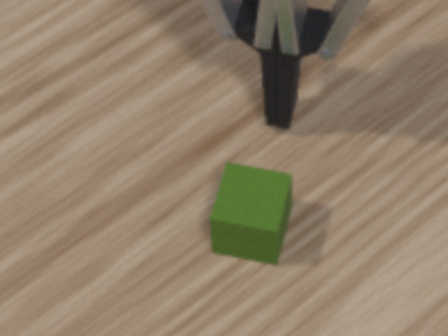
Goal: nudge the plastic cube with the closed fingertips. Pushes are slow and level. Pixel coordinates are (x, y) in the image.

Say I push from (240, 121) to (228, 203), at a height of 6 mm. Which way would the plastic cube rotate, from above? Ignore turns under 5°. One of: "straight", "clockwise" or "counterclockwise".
counterclockwise
